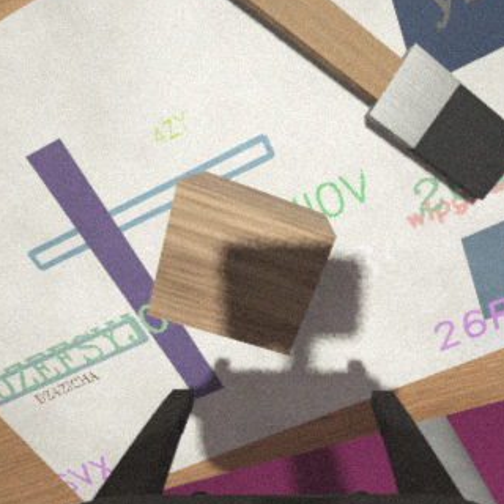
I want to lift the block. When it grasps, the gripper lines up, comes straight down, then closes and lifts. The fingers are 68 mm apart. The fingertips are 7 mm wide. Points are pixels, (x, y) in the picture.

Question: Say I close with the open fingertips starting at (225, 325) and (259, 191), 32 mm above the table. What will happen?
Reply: It's held firmly, and lifts cleanly.
